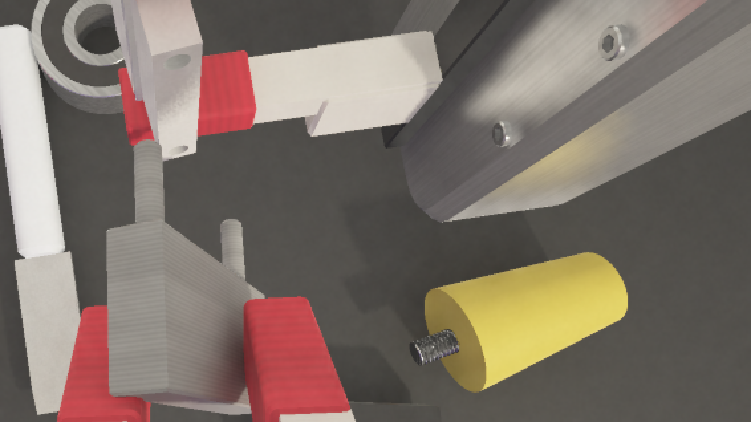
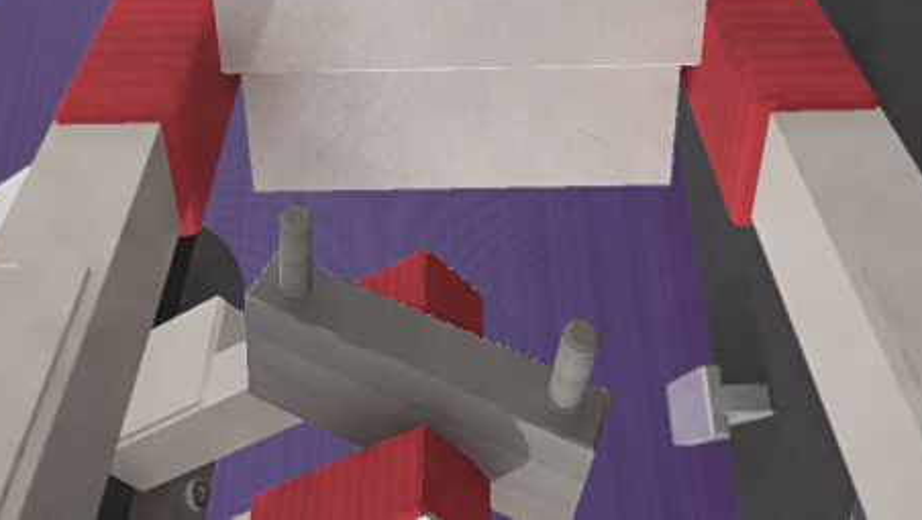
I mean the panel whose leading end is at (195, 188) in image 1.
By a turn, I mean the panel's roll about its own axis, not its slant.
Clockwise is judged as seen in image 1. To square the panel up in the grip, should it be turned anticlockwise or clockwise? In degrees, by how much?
Clockwise, 23 degrees
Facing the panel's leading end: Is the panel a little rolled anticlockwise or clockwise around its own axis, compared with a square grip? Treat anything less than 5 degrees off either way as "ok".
Clockwise
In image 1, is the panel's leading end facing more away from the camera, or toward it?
Away
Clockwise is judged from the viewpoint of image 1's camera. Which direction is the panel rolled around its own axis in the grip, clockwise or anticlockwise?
Anticlockwise
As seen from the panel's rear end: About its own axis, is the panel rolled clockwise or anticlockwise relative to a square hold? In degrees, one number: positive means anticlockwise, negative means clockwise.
23
